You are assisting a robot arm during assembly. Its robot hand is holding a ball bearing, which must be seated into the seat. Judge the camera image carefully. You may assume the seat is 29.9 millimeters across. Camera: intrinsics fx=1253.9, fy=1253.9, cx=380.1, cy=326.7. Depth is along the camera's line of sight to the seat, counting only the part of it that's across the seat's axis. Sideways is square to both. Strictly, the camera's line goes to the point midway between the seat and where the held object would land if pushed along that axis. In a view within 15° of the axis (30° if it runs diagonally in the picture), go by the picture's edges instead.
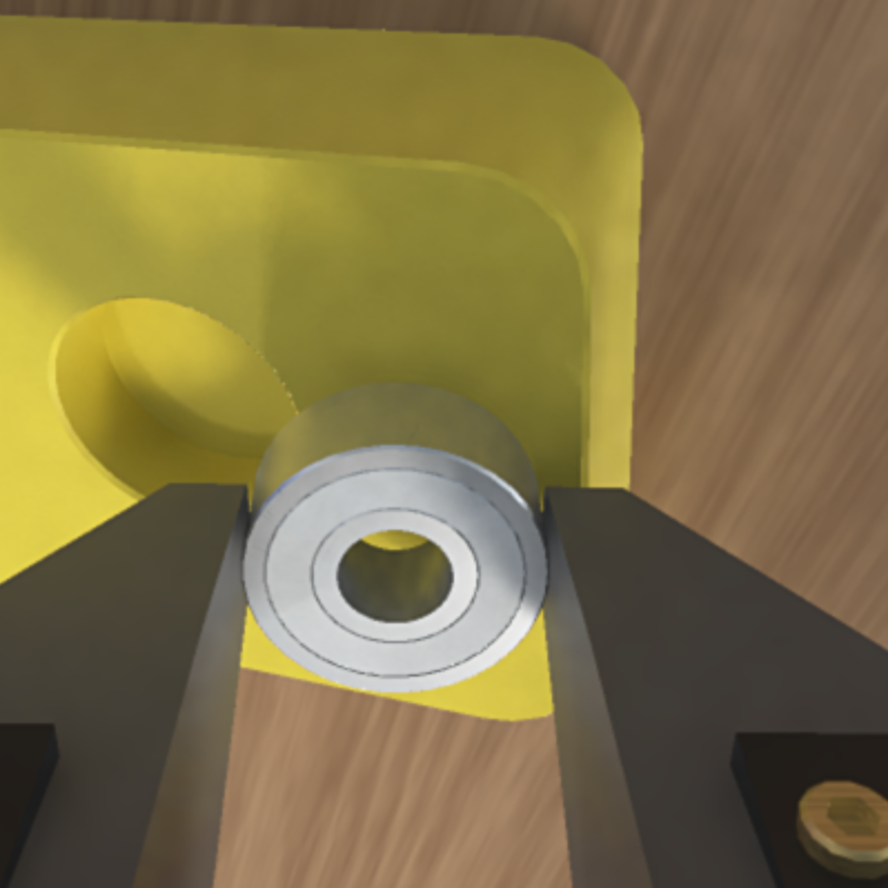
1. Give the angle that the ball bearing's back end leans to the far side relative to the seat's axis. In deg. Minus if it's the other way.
-14

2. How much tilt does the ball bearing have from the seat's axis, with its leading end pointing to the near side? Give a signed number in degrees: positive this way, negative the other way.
-14

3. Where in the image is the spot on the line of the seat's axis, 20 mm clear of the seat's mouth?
[82, 537]

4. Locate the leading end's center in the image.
[395, 505]

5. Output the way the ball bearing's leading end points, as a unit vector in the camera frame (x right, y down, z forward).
[0.02, -0.46, 0.89]

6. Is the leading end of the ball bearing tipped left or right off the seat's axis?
Left

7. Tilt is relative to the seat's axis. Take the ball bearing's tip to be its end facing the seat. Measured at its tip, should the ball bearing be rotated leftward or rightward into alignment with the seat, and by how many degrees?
Rightward, 12°

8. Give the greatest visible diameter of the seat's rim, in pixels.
271

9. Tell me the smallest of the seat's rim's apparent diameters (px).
186

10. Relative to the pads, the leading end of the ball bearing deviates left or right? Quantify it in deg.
0°

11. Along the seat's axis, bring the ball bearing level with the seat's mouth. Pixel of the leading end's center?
[409, 475]

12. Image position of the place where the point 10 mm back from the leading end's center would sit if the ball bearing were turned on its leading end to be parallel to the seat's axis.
[364, 573]

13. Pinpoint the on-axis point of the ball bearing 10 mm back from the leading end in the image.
[395, 567]
